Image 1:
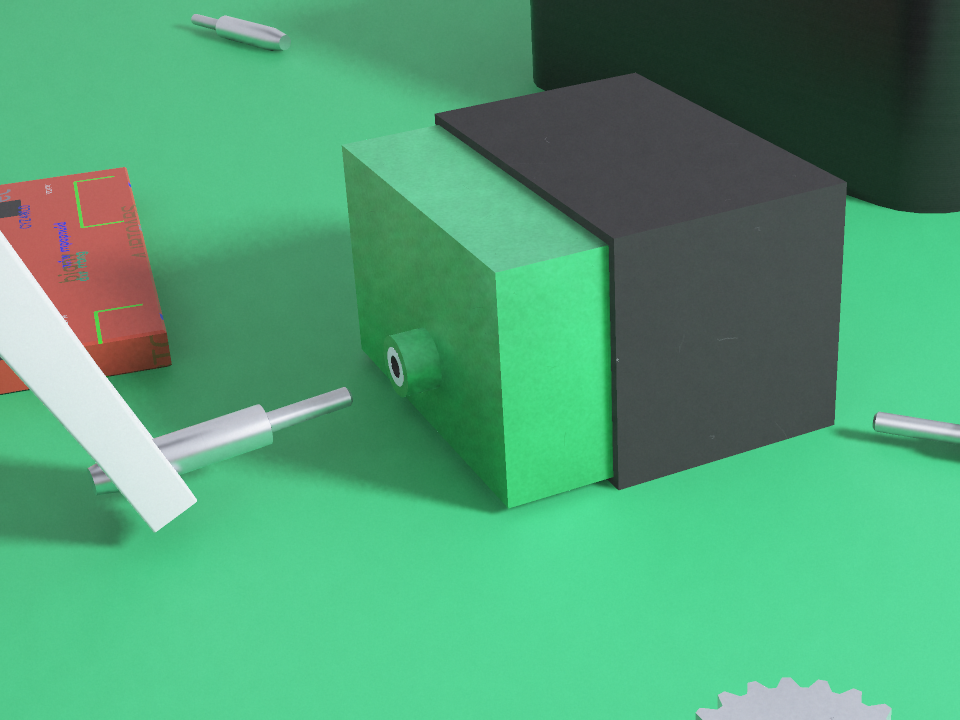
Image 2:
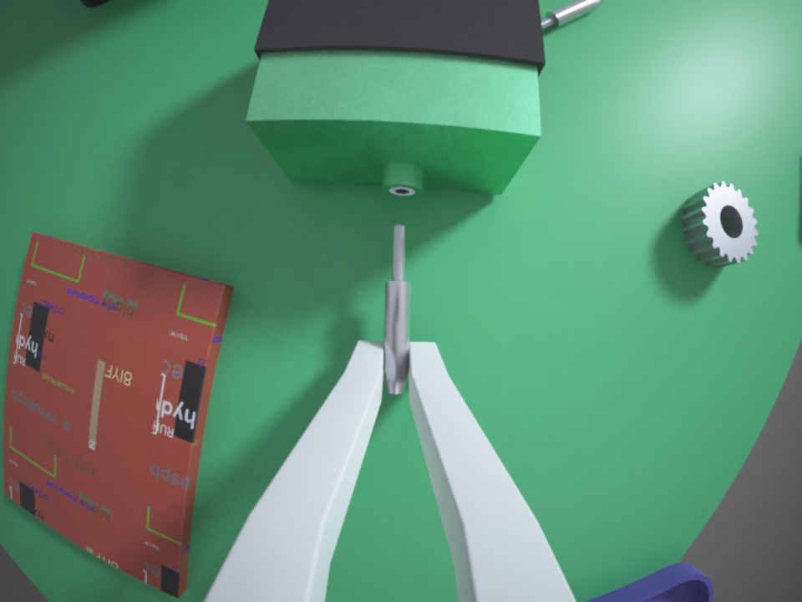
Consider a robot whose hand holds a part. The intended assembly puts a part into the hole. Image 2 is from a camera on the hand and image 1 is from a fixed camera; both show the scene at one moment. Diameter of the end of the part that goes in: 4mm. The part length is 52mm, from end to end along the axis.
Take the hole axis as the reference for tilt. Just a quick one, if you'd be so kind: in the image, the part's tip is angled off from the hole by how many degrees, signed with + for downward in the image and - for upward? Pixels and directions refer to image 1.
-4°
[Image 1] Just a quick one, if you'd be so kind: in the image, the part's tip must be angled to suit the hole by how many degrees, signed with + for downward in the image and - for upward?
+4°
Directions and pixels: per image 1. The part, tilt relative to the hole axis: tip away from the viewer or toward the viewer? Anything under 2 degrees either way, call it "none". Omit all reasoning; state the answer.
none
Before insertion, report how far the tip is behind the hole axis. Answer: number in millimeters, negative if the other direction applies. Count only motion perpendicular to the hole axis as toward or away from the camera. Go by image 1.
2.0
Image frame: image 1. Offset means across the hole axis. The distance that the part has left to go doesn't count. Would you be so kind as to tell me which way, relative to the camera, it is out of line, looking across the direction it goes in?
Away from the camera
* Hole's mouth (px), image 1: (395, 366)
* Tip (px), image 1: (350, 395)
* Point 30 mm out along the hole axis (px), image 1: (249, 404)
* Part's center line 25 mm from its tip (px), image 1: (230, 435)
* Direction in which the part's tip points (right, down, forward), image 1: [0.88, -0.30, 0.37]
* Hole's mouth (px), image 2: (402, 191)
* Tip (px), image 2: (399, 224)
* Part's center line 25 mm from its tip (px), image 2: (397, 304)
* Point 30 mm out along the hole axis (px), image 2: (394, 287)
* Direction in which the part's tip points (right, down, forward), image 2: [0.02, -1.00, 0.03]
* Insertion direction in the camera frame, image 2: [0.07, -0.99, 0.08]
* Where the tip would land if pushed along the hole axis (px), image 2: (401, 195)
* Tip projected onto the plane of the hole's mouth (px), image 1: (396, 383)
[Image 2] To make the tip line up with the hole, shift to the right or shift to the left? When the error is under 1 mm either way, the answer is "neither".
neither
